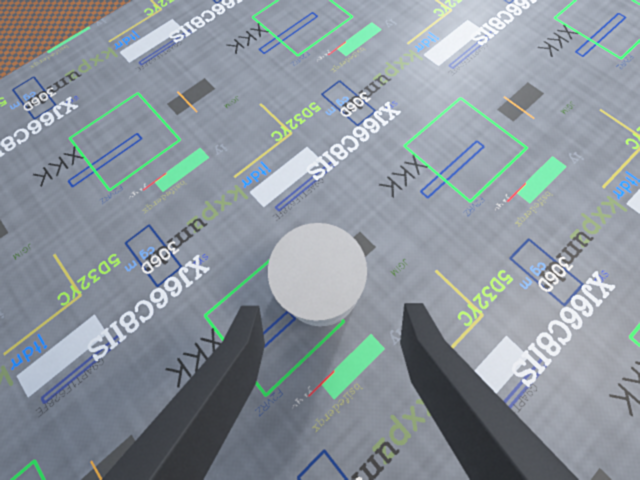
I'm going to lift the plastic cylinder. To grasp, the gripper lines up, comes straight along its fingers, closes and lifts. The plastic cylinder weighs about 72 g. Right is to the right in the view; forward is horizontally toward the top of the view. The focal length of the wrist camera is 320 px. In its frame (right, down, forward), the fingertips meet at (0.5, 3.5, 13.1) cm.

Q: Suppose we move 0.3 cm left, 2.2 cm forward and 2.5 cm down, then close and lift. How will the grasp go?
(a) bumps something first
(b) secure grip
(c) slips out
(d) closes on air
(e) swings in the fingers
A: b
